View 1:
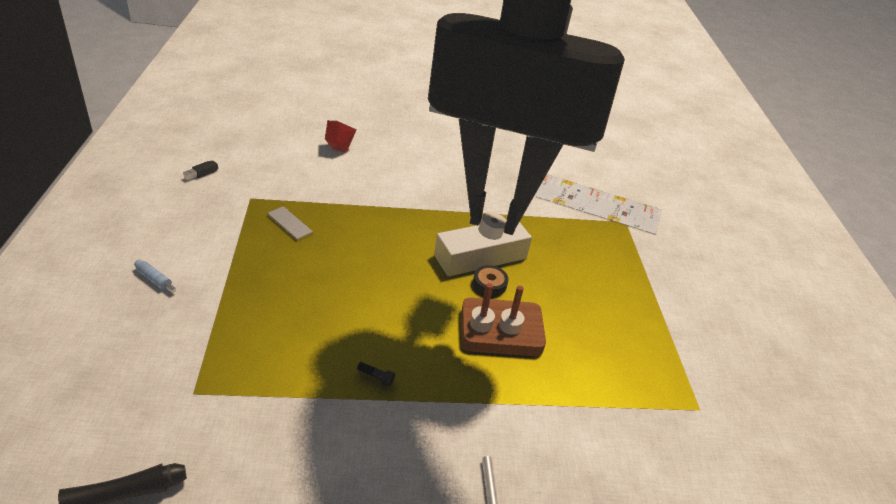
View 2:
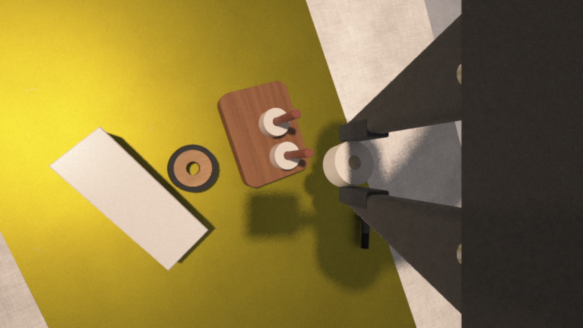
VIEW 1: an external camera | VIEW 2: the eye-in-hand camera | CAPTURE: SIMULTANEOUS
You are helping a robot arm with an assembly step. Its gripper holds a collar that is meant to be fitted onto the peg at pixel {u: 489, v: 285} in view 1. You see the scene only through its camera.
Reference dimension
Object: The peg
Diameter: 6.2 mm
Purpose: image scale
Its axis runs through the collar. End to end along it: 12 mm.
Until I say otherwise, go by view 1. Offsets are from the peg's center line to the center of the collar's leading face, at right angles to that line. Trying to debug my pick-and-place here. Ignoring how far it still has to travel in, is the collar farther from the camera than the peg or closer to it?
Farther
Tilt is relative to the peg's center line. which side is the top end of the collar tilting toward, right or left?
right
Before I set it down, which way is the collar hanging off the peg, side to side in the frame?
Left
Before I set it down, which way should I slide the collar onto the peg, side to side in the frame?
Right
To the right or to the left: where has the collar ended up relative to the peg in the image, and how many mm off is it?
To the left, 8.5 mm
